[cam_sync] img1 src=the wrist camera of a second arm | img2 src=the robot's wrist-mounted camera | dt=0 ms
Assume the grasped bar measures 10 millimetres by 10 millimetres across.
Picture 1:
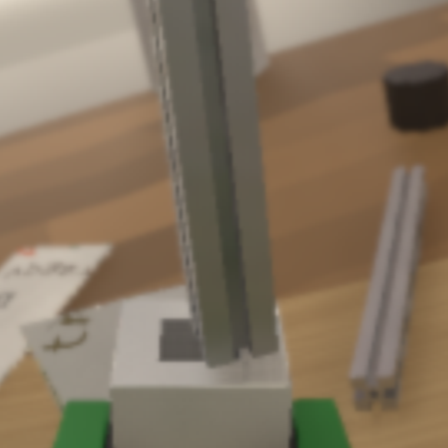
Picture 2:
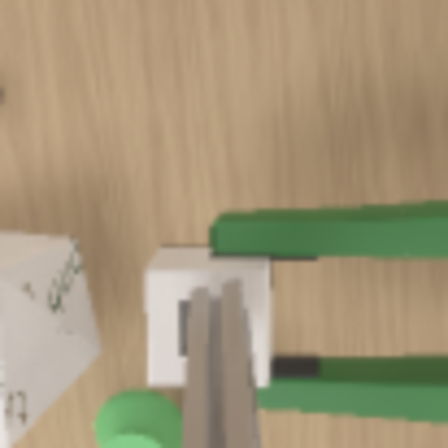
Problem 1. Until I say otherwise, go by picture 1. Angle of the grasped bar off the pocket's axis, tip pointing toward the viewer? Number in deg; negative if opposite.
-5
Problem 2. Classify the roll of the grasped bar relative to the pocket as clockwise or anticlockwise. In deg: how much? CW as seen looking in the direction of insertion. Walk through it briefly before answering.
Across its tip, its midline runs from (199, 348) to (268, 332)
Matched to the pocket, that would run from (198, 344) to (270, 336)
So it's rolled about 12° anticlockwise
=> anticlockwise, 12°
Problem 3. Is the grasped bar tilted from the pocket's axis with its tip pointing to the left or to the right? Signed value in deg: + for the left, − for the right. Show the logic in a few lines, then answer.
Tip at (234, 340)
30 mm back along its center line: (211, 143)
If it were straight, that would be at (237, 135)
The difference has a component of 25.7 px to the left
At about 8.01 px/mm, that's 25.7 / 8.01 = 3.2 mm
Its back end leans asin(3.2 / 30) = 6° that way, so its tip points to the right
=> -6
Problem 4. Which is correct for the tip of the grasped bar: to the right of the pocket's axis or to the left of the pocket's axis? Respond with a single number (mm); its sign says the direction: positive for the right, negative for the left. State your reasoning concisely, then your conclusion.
Tip at (234, 340), pocket at (200, 339)
Gap along the axis ≈ 1.5 mm
Pushed straight in, it lands at (234, 349)
Its miss has a component of 34.1 px to the right
Scale that way ≈ 7.07 px/mm
Offset = 34.1 / 7.07 = 4.8 mm
=> 4.8
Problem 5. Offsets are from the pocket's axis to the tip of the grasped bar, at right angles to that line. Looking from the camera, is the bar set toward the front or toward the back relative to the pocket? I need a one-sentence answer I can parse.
It is set toward the front.
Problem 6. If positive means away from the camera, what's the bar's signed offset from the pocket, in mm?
-2.7 mm
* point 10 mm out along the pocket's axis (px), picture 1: (200, 277)
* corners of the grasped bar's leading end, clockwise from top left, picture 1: (192, 329), (259, 313), (279, 352), (208, 369)
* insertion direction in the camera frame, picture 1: [0.00, 0.95, 0.32]
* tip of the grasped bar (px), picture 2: (220, 307)
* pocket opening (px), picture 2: (207, 328)
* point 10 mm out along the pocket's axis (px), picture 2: (202, 342)
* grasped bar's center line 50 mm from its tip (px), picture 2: (223, 419)
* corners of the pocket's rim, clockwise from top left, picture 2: (177, 300), (235, 300), (236, 357), (178, 356)
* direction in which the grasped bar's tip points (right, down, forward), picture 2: [-0.02, -0.26, 0.97]
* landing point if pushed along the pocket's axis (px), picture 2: (220, 305)
